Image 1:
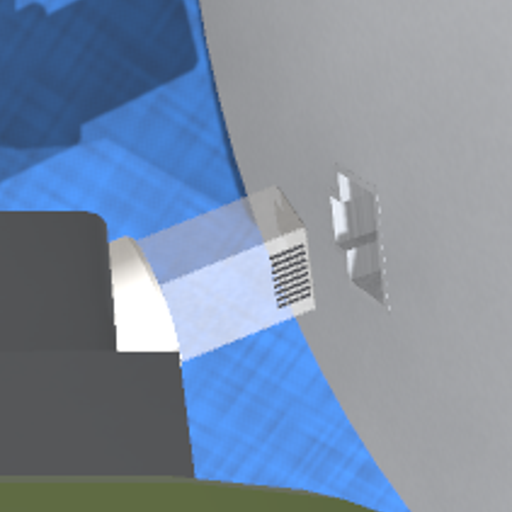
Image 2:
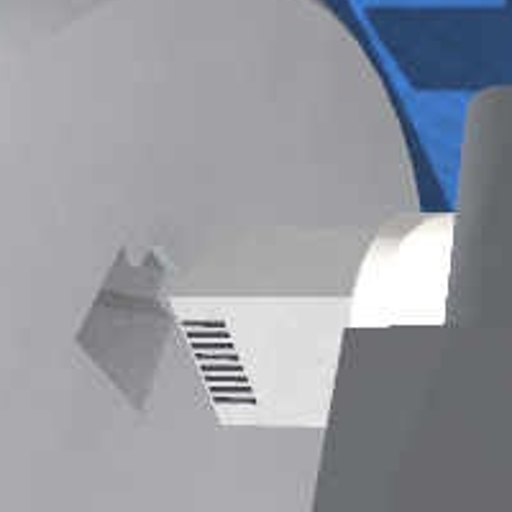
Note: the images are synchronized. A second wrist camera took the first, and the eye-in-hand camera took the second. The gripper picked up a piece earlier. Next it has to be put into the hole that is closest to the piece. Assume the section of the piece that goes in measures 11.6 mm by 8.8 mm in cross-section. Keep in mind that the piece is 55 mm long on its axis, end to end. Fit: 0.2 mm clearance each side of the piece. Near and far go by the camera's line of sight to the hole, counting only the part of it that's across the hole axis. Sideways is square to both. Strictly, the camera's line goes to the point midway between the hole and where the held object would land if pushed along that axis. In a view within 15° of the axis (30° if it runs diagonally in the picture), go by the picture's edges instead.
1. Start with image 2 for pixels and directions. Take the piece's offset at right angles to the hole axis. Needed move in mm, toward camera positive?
1.0 mm
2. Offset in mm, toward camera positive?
-1.0 mm
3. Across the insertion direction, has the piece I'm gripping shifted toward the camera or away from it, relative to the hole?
It has shifted away from the camera.
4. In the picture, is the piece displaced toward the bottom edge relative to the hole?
No
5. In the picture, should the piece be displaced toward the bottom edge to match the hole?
Yes
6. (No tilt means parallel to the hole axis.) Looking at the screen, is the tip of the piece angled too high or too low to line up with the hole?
Too low
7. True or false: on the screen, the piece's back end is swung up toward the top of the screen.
True
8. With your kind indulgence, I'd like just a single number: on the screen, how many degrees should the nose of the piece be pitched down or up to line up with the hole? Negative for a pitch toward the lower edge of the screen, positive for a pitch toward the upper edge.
+8°
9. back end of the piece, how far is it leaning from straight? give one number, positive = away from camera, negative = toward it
-5°
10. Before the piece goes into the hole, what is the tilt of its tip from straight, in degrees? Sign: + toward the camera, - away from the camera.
-5°
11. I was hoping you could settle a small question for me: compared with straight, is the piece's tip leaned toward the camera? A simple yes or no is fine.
No
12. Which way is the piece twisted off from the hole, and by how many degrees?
Clockwise, 19°
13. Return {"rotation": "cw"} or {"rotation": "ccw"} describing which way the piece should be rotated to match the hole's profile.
{"rotation": "ccw"}
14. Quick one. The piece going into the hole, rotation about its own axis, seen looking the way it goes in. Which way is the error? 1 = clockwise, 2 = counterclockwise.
1
